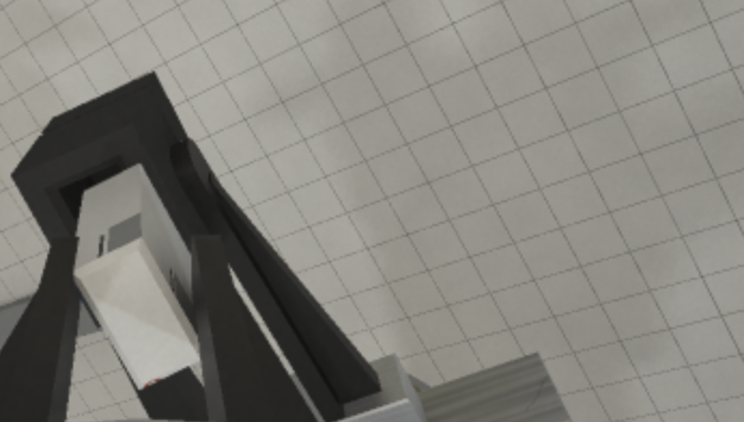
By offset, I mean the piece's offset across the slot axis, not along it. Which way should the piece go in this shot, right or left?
It should go left.
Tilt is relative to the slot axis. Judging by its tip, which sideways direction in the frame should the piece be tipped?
Right
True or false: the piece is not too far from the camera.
True
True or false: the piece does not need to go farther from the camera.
False
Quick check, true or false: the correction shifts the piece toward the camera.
False
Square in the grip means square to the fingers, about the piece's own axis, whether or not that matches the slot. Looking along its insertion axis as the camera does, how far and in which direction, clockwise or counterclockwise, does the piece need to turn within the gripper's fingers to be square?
It needs to turn 28° clockwise in the fingers.
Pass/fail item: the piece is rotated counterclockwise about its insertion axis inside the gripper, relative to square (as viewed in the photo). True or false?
True
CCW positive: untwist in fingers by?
-28°
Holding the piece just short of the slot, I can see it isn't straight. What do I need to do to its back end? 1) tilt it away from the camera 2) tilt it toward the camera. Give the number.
1
